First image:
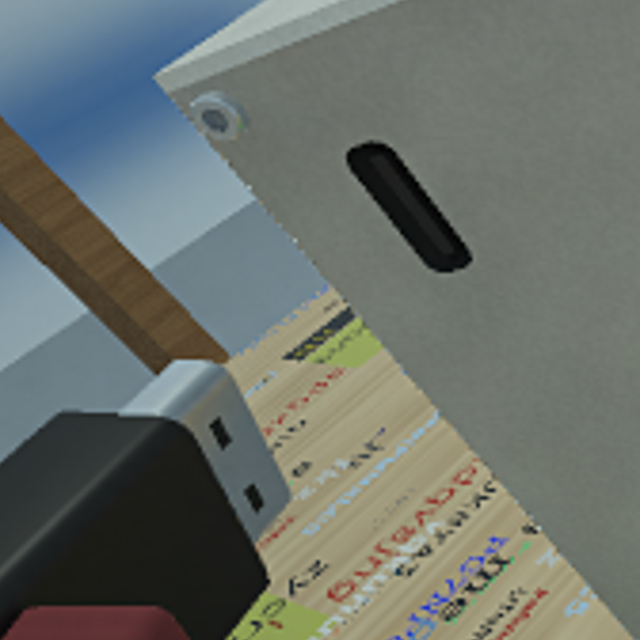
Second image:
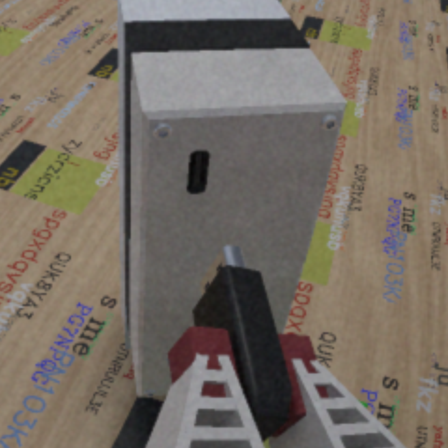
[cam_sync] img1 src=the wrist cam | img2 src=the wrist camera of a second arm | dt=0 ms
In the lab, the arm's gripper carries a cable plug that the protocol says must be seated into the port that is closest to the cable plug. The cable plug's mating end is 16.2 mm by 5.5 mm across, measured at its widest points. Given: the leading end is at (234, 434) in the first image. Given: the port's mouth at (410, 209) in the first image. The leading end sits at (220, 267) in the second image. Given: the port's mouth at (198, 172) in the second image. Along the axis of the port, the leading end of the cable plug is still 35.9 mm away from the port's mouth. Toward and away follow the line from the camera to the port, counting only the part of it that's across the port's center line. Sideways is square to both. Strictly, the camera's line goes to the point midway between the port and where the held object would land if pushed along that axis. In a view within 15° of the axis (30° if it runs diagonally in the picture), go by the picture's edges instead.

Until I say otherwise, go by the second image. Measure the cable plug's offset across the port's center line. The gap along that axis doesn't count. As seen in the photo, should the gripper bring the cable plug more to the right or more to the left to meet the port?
It should bring it more to the right.
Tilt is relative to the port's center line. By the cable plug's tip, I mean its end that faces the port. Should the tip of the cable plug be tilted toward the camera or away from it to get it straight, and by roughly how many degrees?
Toward the camera, 2°
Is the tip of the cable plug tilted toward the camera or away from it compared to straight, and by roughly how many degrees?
Away from the camera, 2°
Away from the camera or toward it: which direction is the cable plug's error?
Away from the camera.
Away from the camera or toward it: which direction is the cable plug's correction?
Toward the camera.
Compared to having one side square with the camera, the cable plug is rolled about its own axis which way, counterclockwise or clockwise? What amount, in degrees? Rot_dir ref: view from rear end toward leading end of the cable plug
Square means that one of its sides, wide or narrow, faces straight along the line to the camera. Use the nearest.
34° clockwise
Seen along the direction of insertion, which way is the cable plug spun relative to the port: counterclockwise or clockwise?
It's spun clockwise.
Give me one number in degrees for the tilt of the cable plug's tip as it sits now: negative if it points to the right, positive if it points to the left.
-2°
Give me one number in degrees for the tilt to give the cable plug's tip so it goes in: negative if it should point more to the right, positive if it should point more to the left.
+2°
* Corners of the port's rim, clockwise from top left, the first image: (336, 153), (383, 135), (479, 263), (435, 277)
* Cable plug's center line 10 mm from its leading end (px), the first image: (158, 515)
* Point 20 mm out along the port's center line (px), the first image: (320, 314)
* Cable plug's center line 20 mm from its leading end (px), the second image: (233, 329)
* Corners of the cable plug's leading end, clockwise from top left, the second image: (224, 243), (244, 247), (216, 289), (197, 285)
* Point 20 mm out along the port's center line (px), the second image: (211, 219)
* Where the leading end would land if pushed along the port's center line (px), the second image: (196, 176)
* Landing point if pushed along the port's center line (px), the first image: (414, 221)
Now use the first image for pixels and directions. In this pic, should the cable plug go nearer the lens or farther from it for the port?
Nearer
